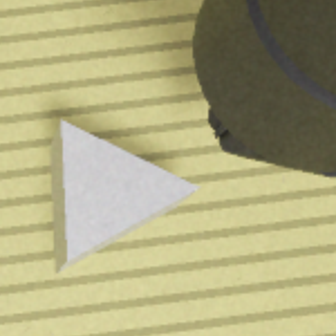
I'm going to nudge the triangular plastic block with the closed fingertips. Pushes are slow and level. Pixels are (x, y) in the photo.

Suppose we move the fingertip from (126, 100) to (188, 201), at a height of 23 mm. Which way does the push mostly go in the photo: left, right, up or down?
down

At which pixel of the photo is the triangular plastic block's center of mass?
(101, 199)

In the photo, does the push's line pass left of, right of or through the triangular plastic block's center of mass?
Right of it

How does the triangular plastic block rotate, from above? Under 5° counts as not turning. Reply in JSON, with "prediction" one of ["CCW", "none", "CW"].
{"prediction": "CW"}
